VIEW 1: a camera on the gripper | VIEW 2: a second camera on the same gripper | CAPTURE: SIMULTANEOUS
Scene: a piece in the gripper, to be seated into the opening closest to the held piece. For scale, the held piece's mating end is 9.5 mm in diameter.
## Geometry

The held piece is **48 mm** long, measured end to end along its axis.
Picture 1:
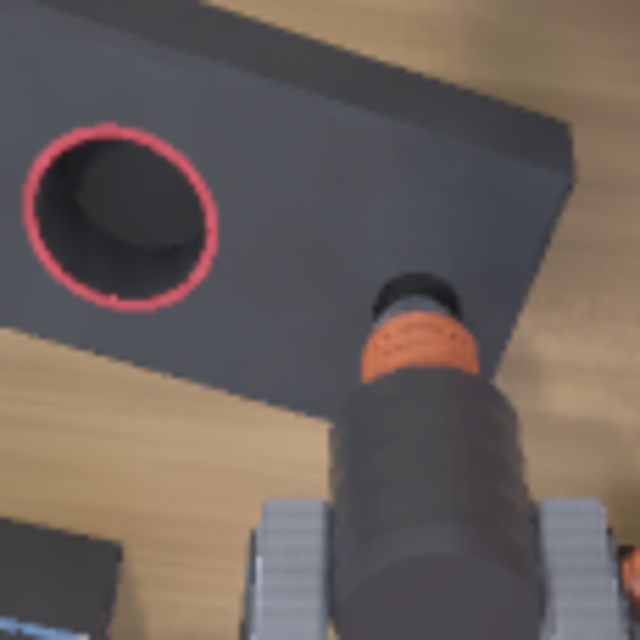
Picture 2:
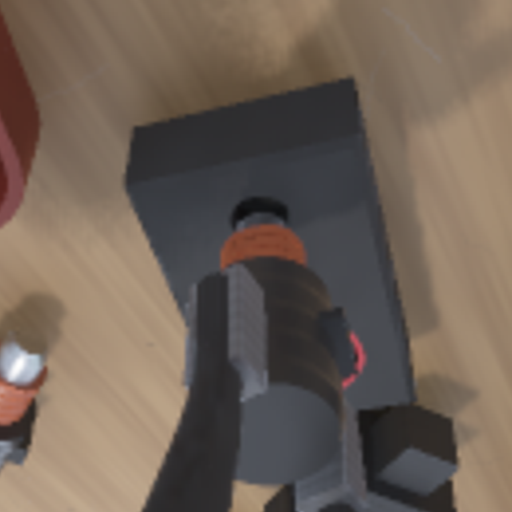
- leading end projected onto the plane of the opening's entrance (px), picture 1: (415, 312)
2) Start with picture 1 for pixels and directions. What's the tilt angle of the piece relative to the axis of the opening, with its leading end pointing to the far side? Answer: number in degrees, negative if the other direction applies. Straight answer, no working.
-4.9
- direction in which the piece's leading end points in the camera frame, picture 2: [0.00, -0.66, 0.75]
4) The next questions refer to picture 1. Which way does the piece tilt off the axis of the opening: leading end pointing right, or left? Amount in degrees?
5.6° left
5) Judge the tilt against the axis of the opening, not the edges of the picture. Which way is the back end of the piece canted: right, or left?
It's canted right.
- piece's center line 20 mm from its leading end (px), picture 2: (264, 303)
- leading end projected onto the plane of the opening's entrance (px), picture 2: (261, 221)
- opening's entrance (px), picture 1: (417, 312)
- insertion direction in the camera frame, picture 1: [0.07, -0.62, 0.78]
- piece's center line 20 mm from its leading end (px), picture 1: (423, 431)
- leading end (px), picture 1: (414, 321)
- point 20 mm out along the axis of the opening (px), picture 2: (259, 306)
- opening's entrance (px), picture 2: (260, 220)
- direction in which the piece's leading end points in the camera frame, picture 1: [-0.02, -0.69, 0.72]
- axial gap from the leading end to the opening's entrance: 2.1 mm
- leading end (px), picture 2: (261, 230)
